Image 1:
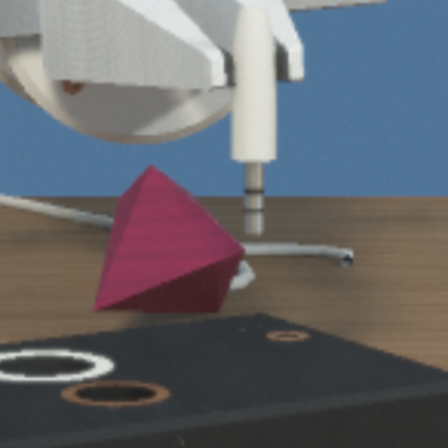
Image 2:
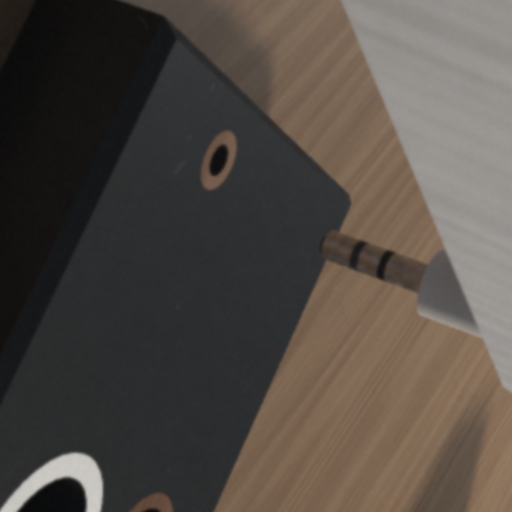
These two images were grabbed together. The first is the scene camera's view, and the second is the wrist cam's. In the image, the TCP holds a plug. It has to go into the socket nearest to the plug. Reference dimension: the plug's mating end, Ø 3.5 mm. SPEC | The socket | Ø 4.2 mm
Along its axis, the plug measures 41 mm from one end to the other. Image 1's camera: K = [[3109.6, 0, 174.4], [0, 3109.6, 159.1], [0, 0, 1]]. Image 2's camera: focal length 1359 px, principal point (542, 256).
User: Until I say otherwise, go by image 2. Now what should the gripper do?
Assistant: Tilt the plug's rear end 2 degrees to the far side, pivoting on its tip. Shift the plug 5 mm toward the top of the picture and 4 mm to the far side. Then guide it straight in.
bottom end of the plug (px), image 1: (253, 235)
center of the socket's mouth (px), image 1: (287, 335)
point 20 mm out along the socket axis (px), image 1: (287, 226)
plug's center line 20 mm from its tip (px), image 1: (253, 125)
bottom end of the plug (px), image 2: (325, 243)
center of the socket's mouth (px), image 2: (218, 160)
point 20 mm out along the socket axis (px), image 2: (363, 215)
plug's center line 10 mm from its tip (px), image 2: (401, 271)
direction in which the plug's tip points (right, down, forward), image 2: [-0.91, -0.32, 0.26]
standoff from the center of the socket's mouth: 18 mm
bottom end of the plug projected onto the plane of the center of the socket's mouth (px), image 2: (189, 190)
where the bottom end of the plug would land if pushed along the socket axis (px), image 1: (253, 335)
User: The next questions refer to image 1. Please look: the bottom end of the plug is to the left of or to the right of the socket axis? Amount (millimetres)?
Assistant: 6 mm left
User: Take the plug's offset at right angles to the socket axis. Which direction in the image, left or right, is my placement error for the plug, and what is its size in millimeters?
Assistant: Left, 6 mm
